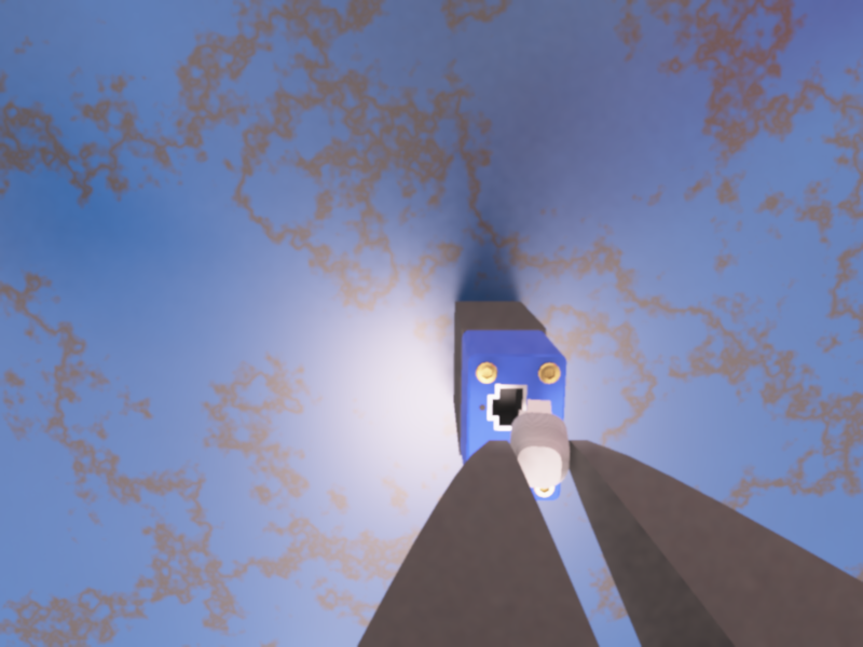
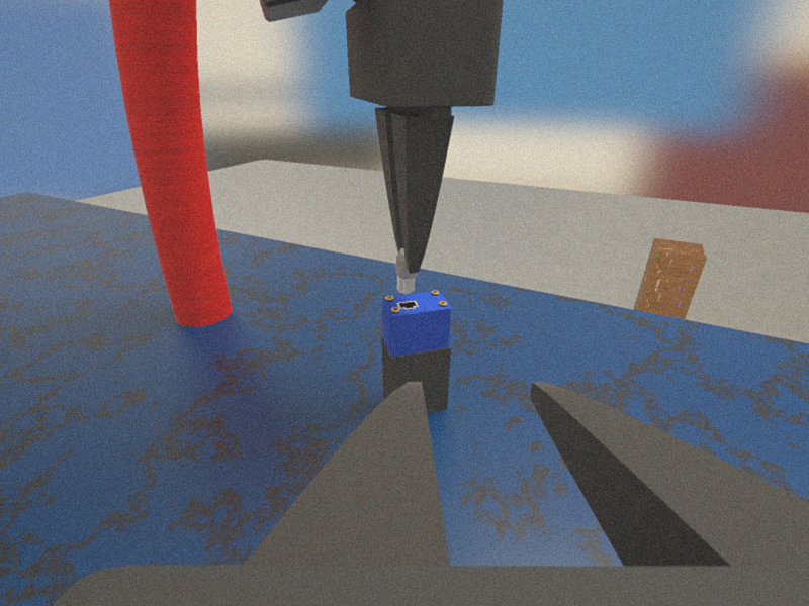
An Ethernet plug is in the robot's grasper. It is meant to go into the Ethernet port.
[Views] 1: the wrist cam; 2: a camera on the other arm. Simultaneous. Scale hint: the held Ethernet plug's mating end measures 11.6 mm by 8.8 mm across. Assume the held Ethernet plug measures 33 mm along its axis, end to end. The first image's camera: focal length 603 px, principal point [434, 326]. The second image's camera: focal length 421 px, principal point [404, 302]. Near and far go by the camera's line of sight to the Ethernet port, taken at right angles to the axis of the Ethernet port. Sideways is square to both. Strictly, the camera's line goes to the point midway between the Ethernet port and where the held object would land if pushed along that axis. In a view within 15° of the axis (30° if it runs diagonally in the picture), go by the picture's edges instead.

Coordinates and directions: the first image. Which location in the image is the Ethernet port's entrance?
[510, 407]
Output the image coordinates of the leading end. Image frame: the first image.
[538, 418]
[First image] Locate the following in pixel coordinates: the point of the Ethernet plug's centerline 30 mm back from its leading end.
[538, 461]
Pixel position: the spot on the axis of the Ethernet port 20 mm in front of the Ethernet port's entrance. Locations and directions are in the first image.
[520, 431]
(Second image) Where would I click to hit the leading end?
[405, 289]
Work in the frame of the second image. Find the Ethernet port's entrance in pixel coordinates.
[407, 304]
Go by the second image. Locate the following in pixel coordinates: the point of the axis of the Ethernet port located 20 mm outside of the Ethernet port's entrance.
[407, 280]
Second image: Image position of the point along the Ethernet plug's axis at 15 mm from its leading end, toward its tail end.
[406, 273]
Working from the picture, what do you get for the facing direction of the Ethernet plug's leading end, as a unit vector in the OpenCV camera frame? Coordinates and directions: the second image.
[-0.05, 0.79, 0.61]
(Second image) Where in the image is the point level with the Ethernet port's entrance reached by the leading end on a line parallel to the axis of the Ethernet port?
[405, 300]
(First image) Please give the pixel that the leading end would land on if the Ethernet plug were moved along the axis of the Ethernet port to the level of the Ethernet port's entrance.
[532, 408]
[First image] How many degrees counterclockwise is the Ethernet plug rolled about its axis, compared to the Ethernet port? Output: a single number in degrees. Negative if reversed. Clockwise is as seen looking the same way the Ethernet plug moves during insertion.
0.0
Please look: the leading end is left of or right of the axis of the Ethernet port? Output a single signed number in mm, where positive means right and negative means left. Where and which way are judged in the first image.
6.1
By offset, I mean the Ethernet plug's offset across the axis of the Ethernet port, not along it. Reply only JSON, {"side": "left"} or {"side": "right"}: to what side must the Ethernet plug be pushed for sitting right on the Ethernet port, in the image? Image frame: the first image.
{"side": "left"}
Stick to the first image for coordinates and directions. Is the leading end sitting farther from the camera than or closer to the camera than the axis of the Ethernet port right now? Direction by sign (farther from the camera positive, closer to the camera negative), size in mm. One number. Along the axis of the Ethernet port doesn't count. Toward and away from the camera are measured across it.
3.1
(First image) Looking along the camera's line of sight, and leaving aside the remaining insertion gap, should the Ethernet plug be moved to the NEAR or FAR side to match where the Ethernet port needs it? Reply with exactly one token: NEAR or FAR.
NEAR
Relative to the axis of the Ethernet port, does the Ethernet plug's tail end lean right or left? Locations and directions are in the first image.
Left
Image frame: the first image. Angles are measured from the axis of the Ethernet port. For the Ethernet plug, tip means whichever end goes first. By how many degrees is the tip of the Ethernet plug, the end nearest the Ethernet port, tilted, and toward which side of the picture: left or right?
8.8° to the right
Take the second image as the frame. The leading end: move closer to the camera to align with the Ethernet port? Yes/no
Yes
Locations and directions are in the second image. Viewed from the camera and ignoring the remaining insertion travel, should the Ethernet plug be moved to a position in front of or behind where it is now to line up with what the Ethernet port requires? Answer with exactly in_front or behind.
in_front
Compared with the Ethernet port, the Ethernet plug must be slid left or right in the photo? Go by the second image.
Right
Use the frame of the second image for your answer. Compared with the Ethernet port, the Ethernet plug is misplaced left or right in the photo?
Left
